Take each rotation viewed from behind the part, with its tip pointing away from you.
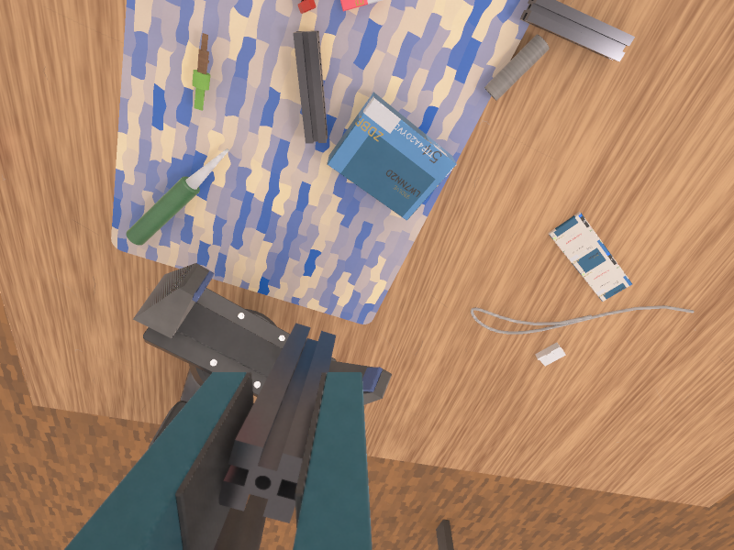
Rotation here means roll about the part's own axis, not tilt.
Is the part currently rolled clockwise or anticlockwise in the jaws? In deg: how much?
18° clockwise
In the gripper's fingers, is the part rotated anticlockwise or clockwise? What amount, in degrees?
18° clockwise
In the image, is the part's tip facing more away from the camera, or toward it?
away
